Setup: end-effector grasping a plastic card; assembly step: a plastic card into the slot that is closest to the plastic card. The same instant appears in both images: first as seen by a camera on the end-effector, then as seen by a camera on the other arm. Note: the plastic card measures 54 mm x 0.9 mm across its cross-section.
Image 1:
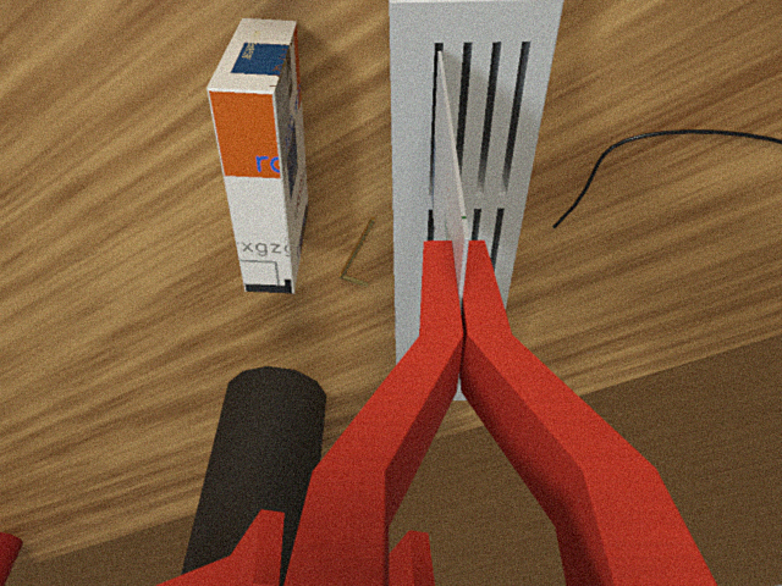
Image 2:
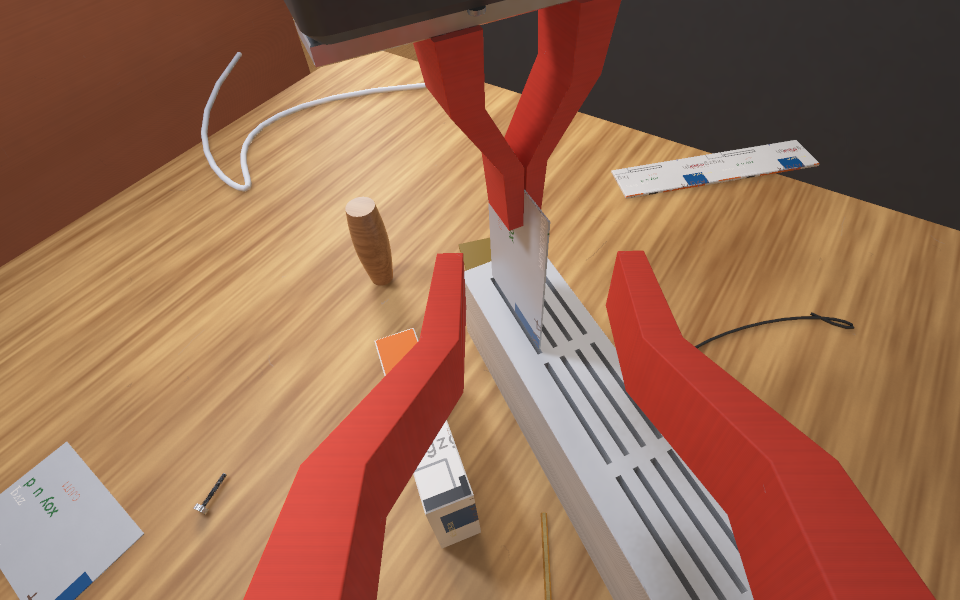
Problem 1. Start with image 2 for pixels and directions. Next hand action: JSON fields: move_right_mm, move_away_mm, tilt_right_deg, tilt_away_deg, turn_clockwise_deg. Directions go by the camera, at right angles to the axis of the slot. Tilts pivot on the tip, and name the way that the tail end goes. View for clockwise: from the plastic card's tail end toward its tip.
{"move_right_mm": -0.1, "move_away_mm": 0.1, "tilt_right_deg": 0, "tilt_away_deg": 0, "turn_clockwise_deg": 0}
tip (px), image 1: (436, 132)
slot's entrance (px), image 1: (435, 127)
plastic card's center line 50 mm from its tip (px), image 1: (446, 228)
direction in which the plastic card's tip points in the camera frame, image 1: [0.00, -0.72, 0.70]
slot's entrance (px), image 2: (514, 313)
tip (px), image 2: (514, 309)
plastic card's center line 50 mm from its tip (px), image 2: (515, 243)
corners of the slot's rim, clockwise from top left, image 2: (490, 278), (494, 277), (542, 352), (537, 354)
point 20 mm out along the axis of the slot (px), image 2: (514, 289)
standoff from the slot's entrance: 3 mm
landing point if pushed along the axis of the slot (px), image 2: (514, 313)
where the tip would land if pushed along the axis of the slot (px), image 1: (435, 127)
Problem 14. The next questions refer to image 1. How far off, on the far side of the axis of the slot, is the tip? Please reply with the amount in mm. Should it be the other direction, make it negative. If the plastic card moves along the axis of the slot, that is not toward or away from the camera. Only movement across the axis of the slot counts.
0
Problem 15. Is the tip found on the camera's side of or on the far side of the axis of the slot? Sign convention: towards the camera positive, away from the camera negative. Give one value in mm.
0
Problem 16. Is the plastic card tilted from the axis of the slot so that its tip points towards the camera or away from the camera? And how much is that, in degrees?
0°
